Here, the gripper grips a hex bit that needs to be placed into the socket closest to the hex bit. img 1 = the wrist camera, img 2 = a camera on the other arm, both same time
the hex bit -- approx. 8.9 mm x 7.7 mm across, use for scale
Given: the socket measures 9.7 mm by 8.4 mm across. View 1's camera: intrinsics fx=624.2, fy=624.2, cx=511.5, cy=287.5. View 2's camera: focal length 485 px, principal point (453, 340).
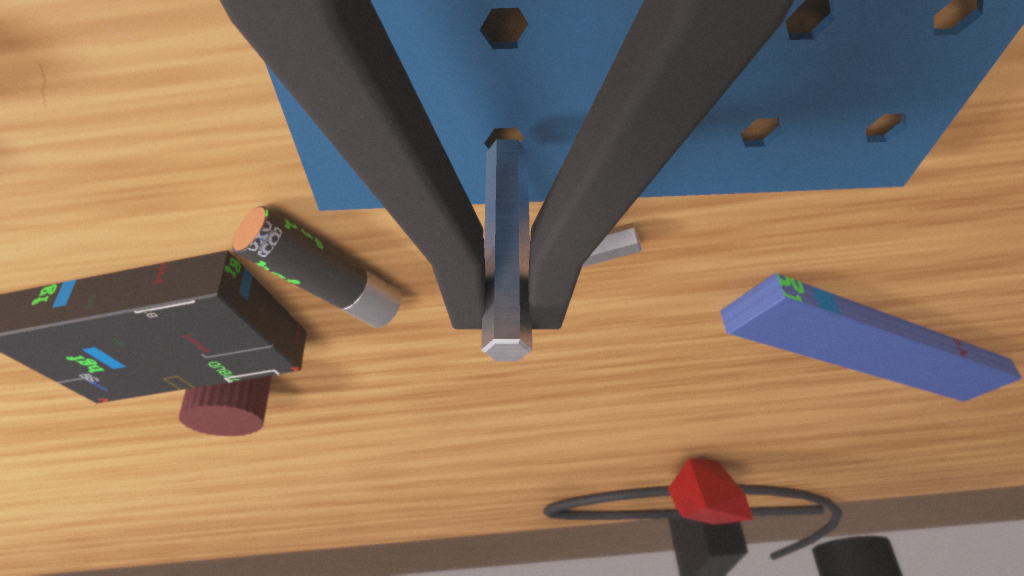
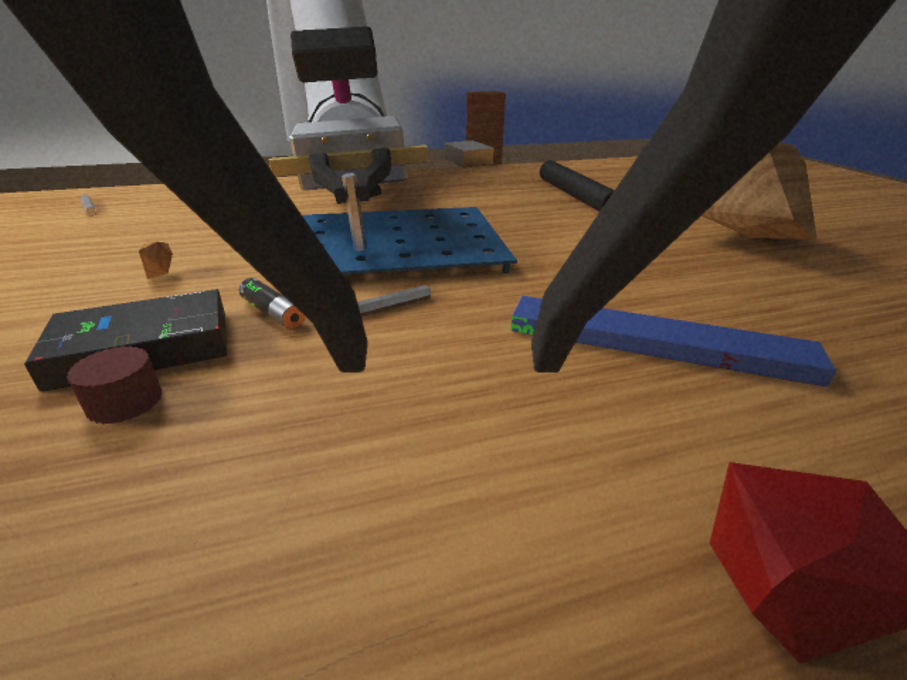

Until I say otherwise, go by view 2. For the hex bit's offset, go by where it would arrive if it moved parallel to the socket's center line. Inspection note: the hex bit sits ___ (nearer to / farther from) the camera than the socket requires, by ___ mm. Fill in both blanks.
Farther from, 2.3 mm
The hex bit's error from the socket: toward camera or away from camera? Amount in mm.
Away from camera, 2.3 mm.
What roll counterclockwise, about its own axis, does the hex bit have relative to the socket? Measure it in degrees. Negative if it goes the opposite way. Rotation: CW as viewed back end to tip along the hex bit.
0
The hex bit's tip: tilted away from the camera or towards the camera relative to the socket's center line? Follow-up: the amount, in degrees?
Away, 1°
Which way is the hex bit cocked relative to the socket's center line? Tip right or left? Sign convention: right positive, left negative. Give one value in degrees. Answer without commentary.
+3
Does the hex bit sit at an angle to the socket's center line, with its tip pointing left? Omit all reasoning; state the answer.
No
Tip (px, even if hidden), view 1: (507, 150)
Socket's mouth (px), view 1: (505, 142)
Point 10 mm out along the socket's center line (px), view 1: (508, 174)
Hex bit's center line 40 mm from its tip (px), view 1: (506, 307)
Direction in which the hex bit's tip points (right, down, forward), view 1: [0.00, -0.83, 0.56]
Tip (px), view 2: (360, 249)
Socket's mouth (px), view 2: (361, 258)
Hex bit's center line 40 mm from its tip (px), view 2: (351, 189)
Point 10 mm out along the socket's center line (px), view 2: (360, 243)
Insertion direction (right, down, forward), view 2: [-0.01, 0.85, 0.53]
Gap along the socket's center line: 5.2 mm
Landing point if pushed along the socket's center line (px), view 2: (361, 256)
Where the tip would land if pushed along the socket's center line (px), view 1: (505, 134)
